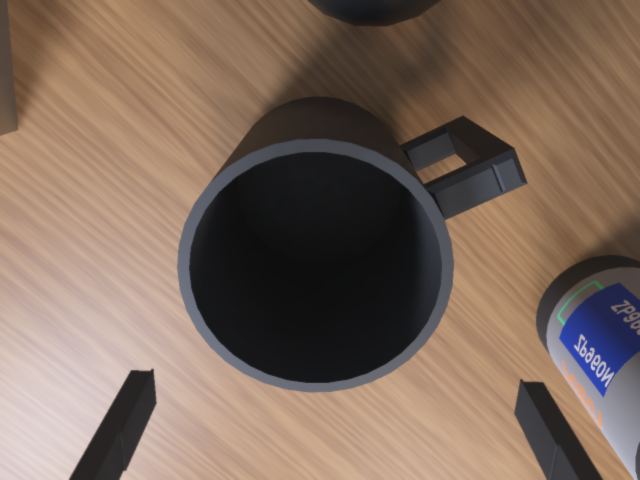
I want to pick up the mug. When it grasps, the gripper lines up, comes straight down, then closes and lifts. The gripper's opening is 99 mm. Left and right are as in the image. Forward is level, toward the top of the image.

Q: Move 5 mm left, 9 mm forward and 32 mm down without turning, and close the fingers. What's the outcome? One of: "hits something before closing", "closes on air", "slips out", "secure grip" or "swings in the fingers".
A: secure grip

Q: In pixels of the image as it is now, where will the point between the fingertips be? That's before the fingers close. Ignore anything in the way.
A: [318, 308]

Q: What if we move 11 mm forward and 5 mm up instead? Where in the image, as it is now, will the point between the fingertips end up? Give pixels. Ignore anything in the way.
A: [337, 367]

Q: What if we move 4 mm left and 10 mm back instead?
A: [323, 422]

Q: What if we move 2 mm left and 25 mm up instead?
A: [328, 455]

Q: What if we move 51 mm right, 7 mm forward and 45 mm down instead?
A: [482, 295]

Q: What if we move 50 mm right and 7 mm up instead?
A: [528, 408]

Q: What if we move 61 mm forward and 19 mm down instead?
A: [337, 155]
